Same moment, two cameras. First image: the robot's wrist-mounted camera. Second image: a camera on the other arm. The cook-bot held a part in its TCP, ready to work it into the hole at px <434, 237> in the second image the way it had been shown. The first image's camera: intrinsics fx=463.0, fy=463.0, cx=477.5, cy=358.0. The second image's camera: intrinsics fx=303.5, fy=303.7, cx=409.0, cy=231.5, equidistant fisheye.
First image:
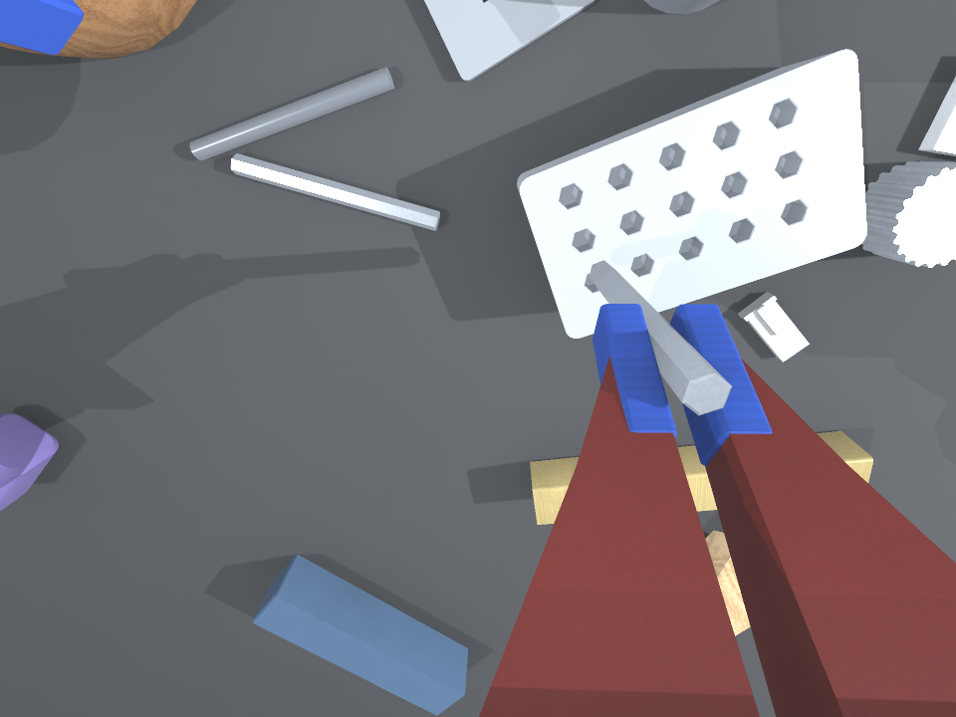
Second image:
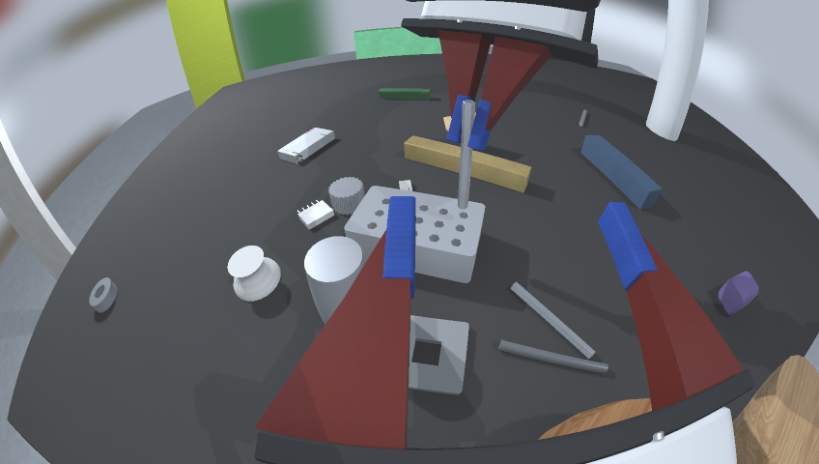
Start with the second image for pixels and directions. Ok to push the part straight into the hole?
No. Move the part 17 mm left and 18 mm toward the camera. Then push it straight in.
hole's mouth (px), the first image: [620, 177]
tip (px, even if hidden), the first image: [600, 271]
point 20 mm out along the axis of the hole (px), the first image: [638, 181]
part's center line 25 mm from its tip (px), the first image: [622, 297]
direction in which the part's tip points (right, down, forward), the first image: [0.04, -0.41, 0.91]
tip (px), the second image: [462, 206]
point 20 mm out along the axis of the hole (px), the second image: [435, 214]
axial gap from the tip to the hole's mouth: 13 mm
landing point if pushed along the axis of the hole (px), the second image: [461, 220]
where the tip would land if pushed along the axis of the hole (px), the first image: [592, 261]
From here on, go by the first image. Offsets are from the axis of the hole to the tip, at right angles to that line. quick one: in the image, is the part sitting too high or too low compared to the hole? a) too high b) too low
b
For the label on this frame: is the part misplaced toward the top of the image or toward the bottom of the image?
Bottom
